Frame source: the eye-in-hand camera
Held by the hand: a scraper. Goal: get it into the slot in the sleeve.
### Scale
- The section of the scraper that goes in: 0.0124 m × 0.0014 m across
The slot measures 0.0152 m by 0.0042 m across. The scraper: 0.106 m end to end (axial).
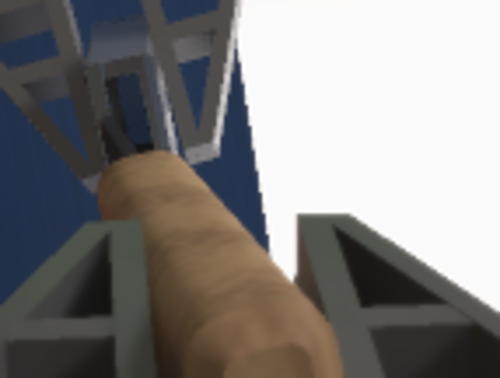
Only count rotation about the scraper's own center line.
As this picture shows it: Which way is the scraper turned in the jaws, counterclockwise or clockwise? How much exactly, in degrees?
Counterclockwise, 10.8 degrees
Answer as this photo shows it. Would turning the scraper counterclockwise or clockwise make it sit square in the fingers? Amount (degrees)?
Clockwise, 10.8 degrees
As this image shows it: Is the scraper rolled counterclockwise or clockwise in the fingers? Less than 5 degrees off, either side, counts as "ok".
Counterclockwise
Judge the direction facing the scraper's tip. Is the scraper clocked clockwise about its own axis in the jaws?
Yes
